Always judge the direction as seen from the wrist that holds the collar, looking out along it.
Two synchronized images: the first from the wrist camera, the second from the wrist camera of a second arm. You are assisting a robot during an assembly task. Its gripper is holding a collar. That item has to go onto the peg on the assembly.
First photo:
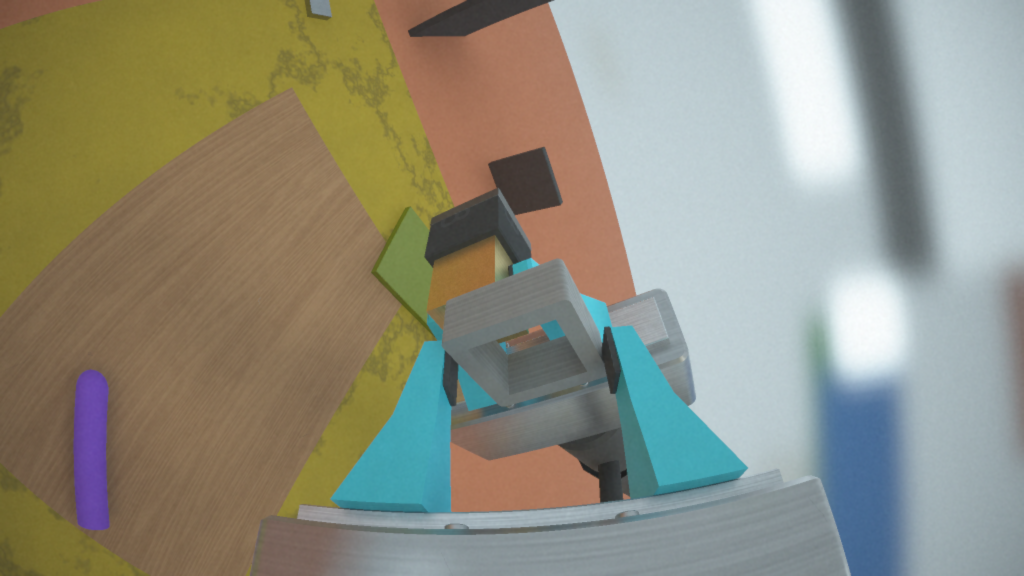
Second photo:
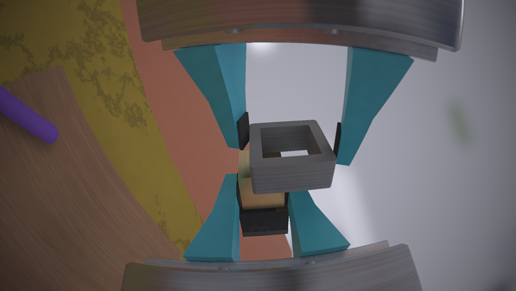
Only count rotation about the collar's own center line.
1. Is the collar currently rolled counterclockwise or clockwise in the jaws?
Counterclockwise
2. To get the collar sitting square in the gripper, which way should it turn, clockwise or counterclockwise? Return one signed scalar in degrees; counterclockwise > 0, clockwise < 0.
-21
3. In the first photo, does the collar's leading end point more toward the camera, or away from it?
Away
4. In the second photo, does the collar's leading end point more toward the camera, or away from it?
Away
